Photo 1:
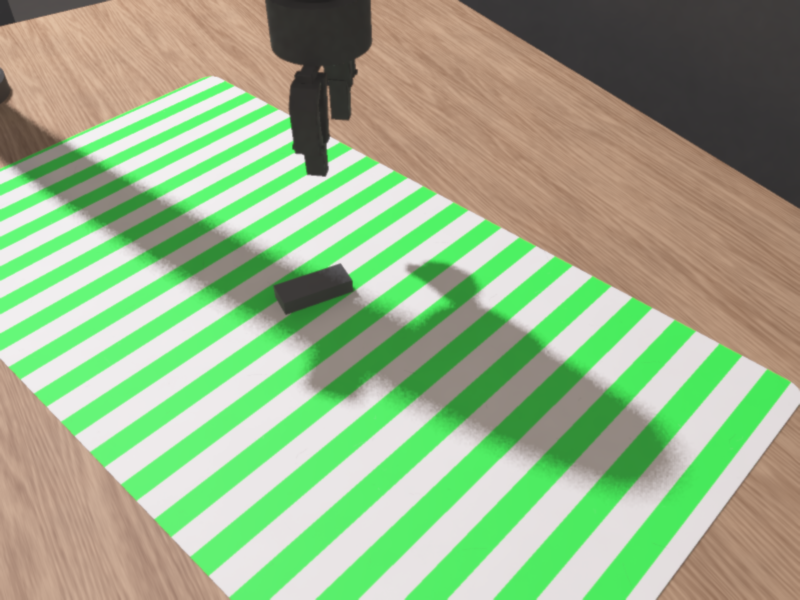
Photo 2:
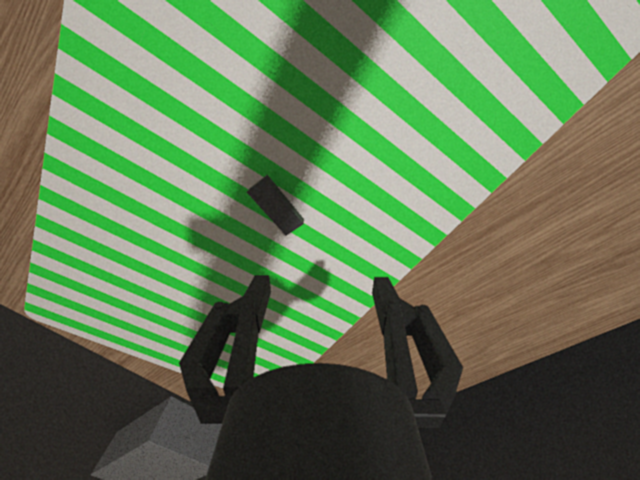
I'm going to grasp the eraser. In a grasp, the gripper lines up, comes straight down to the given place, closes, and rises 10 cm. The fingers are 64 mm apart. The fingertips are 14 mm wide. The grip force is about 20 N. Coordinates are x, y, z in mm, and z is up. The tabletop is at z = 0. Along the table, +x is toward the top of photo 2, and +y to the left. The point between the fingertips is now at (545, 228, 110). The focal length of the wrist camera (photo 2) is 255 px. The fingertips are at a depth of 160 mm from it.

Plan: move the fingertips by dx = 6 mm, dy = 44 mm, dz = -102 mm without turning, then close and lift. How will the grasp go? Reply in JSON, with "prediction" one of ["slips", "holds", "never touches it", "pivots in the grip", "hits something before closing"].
{"prediction": "holds"}

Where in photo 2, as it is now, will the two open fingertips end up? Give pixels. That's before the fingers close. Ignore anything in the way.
(244, 211) and (310, 212)
